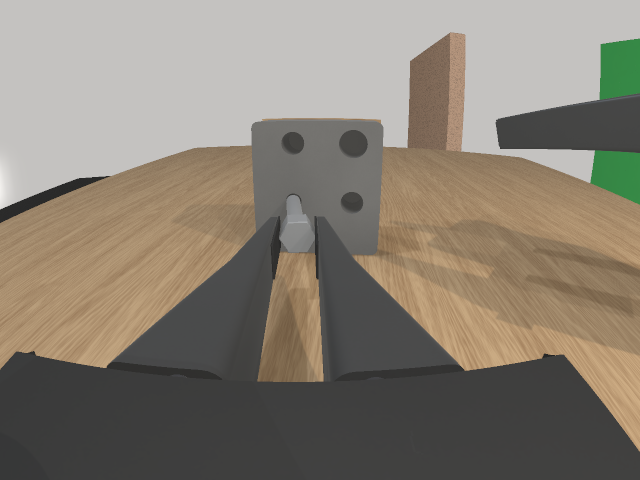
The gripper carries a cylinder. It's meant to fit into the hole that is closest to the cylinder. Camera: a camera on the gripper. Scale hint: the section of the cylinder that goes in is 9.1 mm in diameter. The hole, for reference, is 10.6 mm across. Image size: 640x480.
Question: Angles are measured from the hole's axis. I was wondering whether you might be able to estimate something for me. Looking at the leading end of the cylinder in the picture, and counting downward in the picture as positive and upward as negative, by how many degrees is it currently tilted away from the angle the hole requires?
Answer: -2°
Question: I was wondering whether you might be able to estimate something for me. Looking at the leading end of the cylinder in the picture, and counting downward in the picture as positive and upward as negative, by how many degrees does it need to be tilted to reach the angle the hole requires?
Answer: +2°
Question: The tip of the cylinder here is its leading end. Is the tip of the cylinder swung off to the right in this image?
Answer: No.
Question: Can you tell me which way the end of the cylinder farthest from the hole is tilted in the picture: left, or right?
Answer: Right
